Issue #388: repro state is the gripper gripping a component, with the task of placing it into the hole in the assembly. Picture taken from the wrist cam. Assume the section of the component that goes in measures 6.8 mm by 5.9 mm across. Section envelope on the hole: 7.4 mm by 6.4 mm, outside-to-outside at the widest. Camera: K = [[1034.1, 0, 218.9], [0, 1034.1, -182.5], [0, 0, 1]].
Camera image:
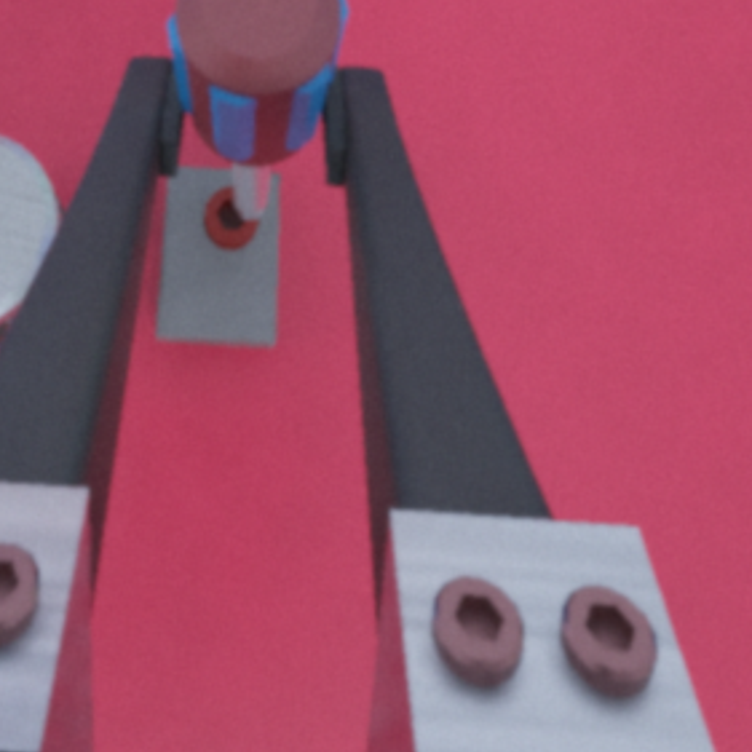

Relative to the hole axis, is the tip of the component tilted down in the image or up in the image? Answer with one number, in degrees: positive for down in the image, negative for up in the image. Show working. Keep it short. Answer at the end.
Tip at (250, 204)
50 mm back along its center line: (252, 147)
If it were straight, that would be at (266, 147)
The difference has a component of 0.5 px up in the image
At about 6.07 px/mm, that's 0.5 / 6.07 = 0.1 mm
Its top leans asin(0.1 / 50) = 0° that way
Answer: 0

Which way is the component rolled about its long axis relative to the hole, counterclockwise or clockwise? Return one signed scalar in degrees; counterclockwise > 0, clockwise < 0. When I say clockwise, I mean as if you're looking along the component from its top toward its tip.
6

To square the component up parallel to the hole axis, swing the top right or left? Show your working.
Tip at (250, 204)
50 mm back along its center line: (252, 147)
If it were straight, that would be at (266, 147)
The difference has a component of 13.9 px left
At about 5.93 px/mm, that's 13.9 / 5.93 = 2.3 mm
Its top leans asin(2.3 / 50) = 3° that way, so its tip points right
Answer: right

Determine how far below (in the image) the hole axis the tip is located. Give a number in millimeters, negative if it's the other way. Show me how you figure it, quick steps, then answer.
Tip at (250, 204), hole at (232, 214)
Gap along the axis ≈ 19.0 mm
Pushed straight in, it lands at (245, 220)
Its miss has a component of 6.0 px down in the image
Scale that way ≈ 4.68 px/mm
Offset = 6.0 / 4.68 = 1.3 mm
Answer: 1.3

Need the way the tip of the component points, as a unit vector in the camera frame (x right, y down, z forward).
[0.02, 0.51, 0.86]
